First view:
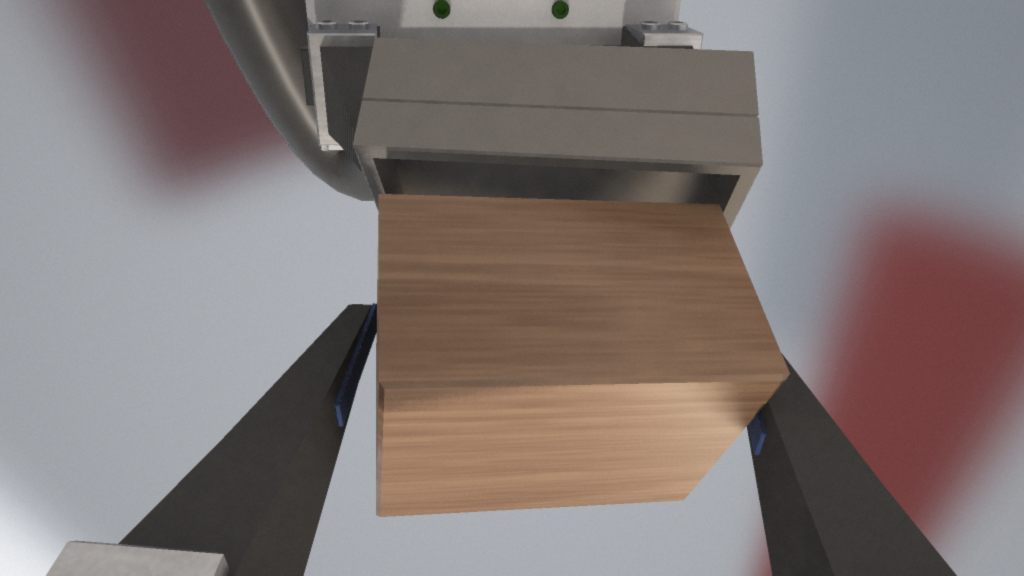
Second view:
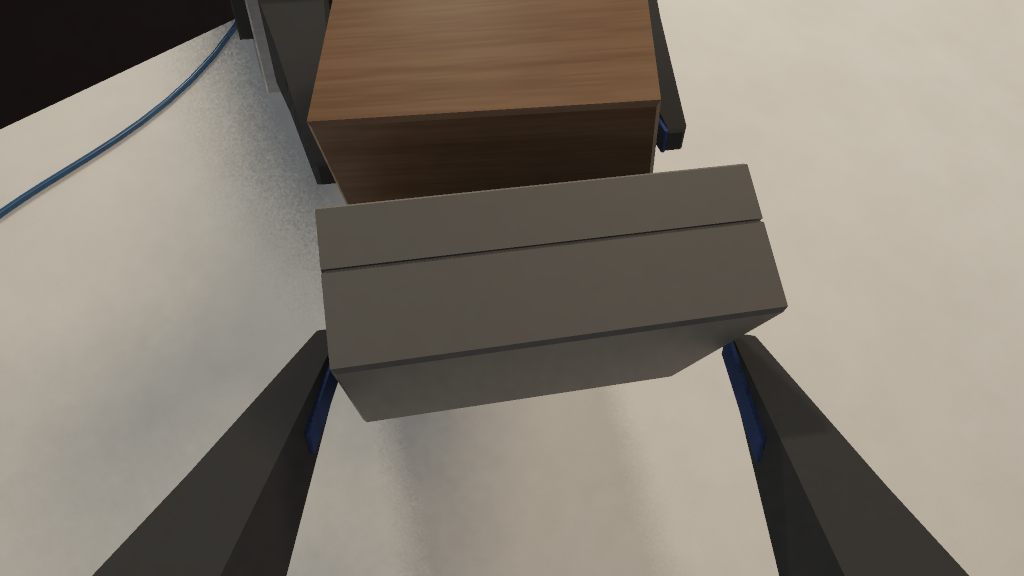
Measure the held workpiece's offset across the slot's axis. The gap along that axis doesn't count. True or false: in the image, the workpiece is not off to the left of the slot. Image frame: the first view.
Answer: False
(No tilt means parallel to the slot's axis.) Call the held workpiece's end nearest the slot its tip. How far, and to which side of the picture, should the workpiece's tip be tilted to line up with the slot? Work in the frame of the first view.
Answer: 11° to the right
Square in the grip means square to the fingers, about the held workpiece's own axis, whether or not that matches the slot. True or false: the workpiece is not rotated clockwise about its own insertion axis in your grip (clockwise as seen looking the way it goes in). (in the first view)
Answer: False
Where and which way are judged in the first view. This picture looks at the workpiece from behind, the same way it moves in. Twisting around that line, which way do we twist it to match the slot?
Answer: Counterclockwise.
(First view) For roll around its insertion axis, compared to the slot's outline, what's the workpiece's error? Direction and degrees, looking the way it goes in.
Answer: Clockwise 11°
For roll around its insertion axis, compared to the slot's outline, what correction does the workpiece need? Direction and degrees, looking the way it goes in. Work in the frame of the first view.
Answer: Counterclockwise 11°
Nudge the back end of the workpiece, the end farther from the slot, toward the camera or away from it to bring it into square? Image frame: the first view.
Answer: Away from it
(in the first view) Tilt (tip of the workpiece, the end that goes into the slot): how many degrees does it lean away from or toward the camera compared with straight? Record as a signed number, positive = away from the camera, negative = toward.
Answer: 14°
